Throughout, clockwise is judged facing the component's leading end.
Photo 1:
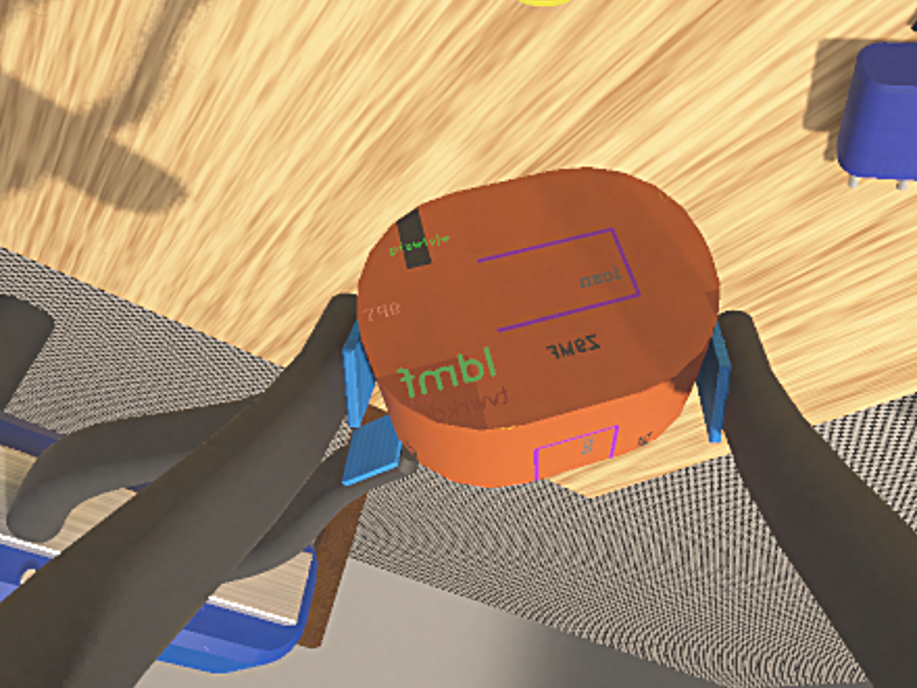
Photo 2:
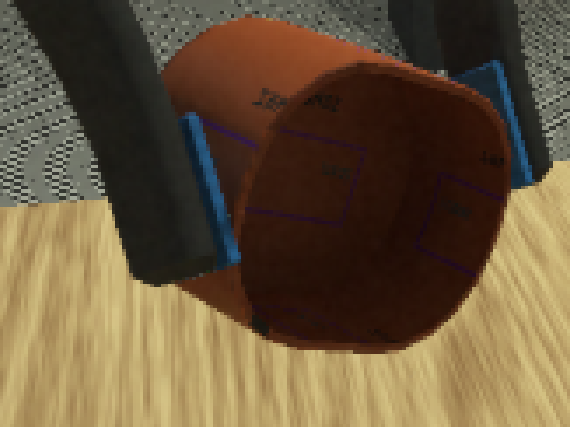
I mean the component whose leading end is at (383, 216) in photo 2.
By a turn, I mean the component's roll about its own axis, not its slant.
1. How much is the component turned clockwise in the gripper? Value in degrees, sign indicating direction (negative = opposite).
19

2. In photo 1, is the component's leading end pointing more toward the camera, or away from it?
Away
